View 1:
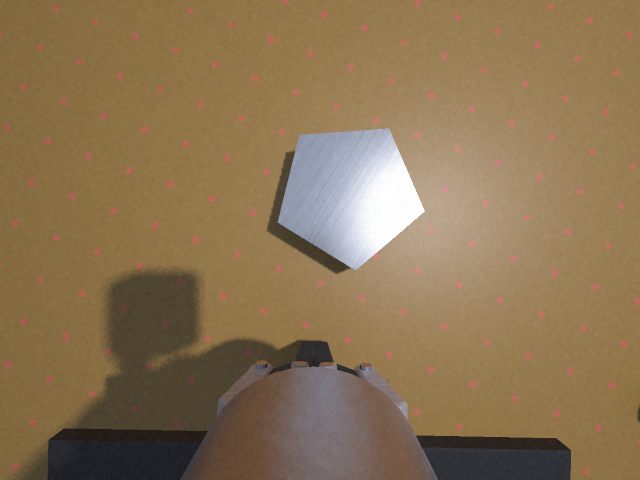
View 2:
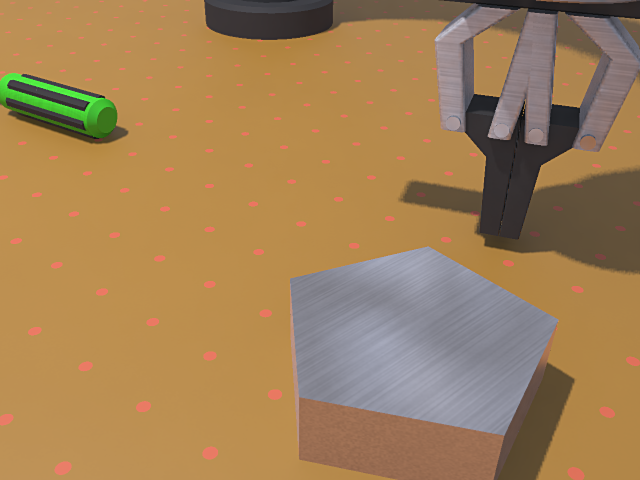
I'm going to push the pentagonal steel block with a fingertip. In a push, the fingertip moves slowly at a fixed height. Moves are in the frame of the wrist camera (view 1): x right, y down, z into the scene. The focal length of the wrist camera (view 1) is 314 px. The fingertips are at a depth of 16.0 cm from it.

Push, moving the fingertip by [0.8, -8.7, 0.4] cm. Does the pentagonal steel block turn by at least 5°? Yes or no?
Yes

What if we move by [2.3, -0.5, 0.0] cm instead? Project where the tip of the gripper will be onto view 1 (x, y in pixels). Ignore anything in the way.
[358, 350]
